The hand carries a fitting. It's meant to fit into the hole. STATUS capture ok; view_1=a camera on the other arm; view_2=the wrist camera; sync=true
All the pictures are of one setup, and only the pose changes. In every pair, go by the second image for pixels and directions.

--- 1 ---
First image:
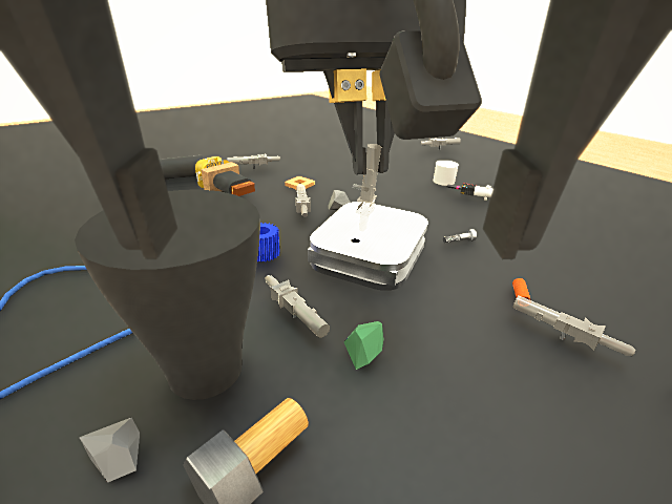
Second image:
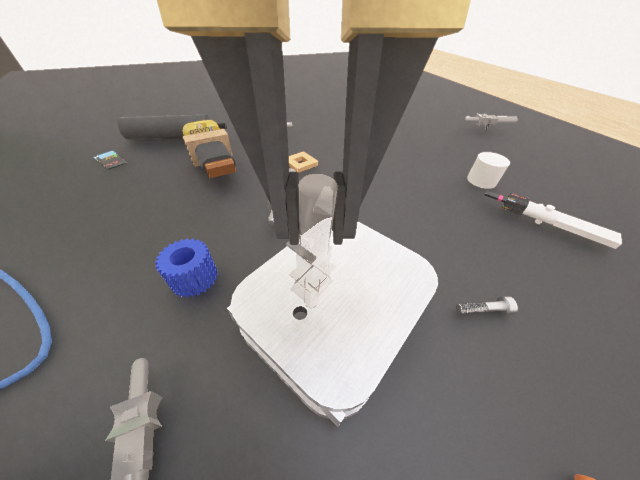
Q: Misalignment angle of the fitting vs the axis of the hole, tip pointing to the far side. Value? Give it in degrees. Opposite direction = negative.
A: 5
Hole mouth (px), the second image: (300, 312)

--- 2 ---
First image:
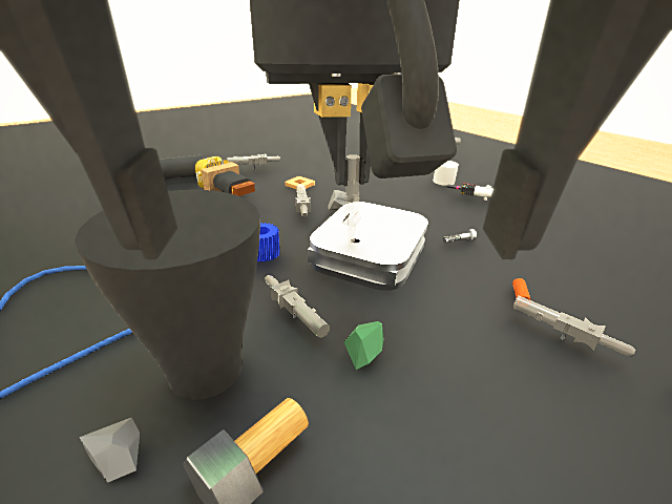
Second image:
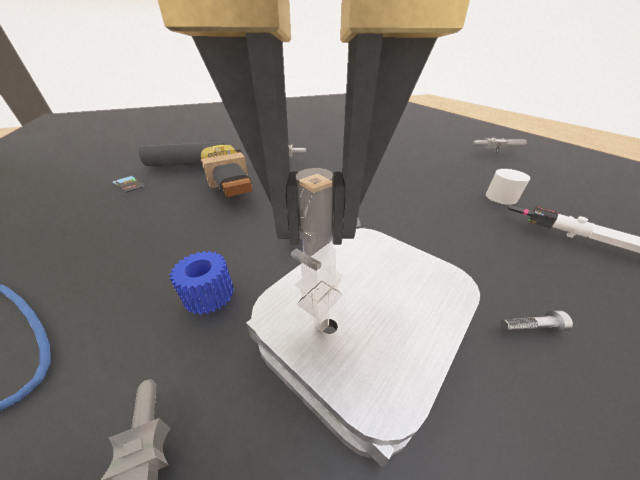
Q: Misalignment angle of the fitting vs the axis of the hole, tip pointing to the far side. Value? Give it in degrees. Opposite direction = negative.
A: 0
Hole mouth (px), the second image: (329, 326)

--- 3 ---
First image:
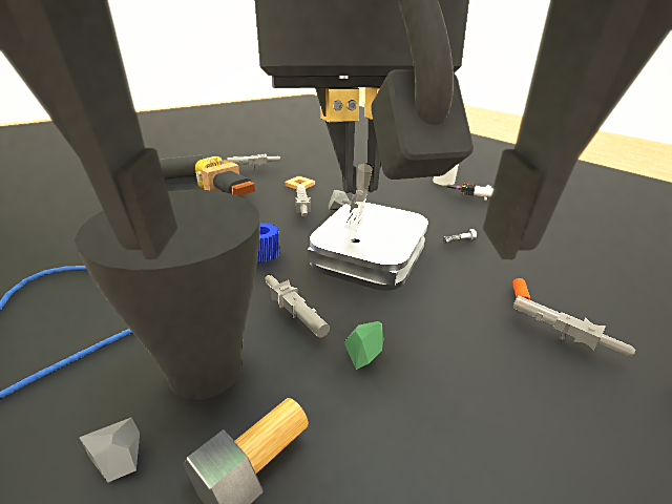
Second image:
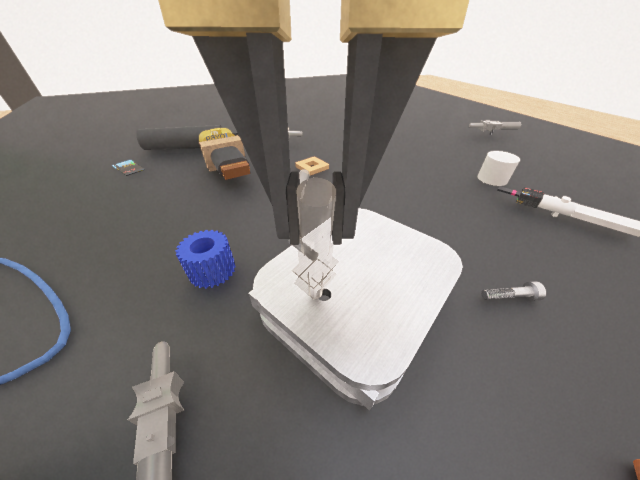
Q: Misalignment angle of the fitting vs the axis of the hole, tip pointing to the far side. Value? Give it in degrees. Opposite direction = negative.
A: 16
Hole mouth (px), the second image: (324, 294)
